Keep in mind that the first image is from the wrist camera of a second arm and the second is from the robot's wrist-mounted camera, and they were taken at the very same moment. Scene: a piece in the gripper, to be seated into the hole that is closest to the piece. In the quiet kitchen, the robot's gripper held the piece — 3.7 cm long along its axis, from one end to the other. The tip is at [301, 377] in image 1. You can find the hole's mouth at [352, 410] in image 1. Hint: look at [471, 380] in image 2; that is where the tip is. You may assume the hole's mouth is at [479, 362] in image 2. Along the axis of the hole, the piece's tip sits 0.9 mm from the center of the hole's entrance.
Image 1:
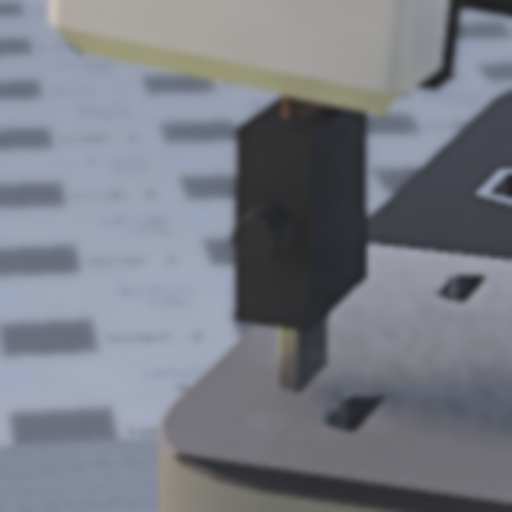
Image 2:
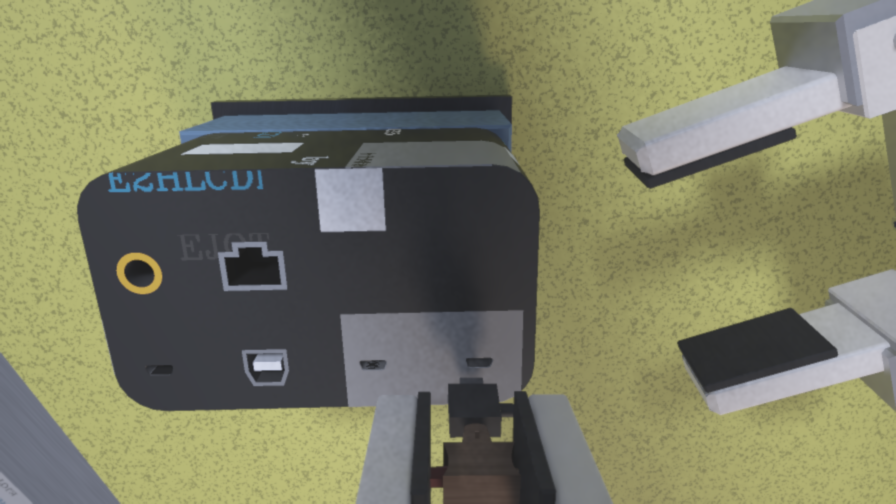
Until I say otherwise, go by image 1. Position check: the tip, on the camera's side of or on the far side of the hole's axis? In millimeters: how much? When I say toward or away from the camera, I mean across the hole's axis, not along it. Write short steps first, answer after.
Image 1: tip at [301, 377], hole at [352, 410]
Image 2: tip at [471, 380], hole at [479, 362]
Let g be the gap along the axis, d the offset away from image 1's camera, and s the offset to the right in image 1
s ≈ -3.3 mm
In image 1 it looks 2.1 mm out along the axis: 0.92 g + 0.39 d = 2.1
In image 2 it looks -2.5 mm across the axis (right is positive): -0.98 d - 0.21 s = -2.5
Solving: g = 0.9 mm, d = 3.3 mm
Final answer: 3.3 mm to the far side
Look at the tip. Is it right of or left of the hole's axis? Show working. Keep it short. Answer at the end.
Tip at [301, 377], hole at [352, 410]
Gap along the axis ≈ 0.9 mm
Pushed straight in, it lands at [301, 390]
Its miss has a component of 50.8 px left
Scale that way ≈ 15.49 px/mm
Offset = 50.8 / 15.49 = 3.3 mm
Final answer: Left
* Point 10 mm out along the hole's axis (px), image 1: [354, 262]
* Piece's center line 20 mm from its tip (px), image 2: [476, 433]
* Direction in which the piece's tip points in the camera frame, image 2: [-0.01, -0.33, 0.94]
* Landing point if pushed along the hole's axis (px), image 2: [470, 378]
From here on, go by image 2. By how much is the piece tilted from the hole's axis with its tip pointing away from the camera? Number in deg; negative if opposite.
0
